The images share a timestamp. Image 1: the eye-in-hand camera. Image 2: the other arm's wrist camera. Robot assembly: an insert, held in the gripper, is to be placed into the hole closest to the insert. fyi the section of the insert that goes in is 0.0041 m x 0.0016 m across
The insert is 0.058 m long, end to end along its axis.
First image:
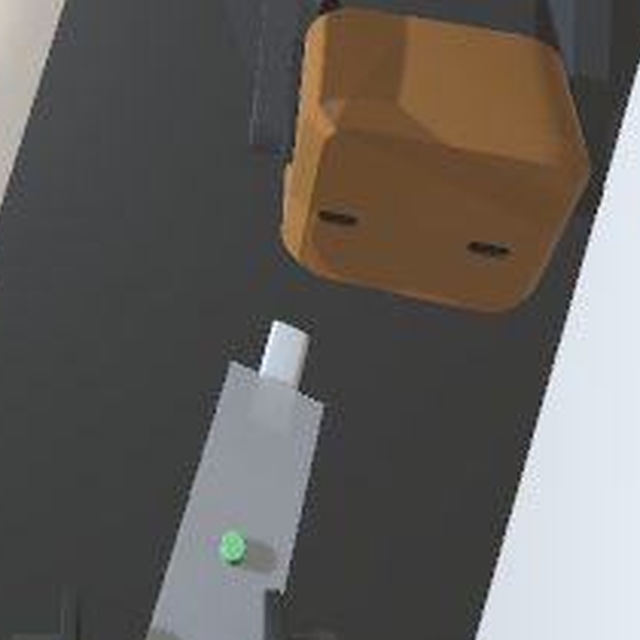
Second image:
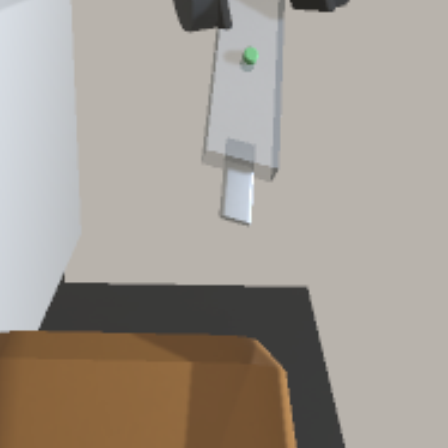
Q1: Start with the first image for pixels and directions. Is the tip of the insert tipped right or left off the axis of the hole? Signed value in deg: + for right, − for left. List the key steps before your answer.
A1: Tip at (291, 330)
20 mm back along its center line: (234, 547)
If it were straight, that would be at (281, 565)
The difference has a component of 47.9 px left
At about 11.12 px/mm, that's 47.9 / 11.12 = 4.3 mm
Its rear end leans asin(4.3 / 20) = 12° that way, so its tip points right
Answer: 12
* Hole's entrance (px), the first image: (337, 219)
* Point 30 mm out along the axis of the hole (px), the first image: (337, 526)
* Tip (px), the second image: (234, 220)
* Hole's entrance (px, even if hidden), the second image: (206, 361)
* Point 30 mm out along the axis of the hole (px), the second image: (187, 93)
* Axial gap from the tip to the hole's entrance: 13.9 mm
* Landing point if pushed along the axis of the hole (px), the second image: (250, 362)
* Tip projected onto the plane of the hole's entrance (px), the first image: (296, 210)
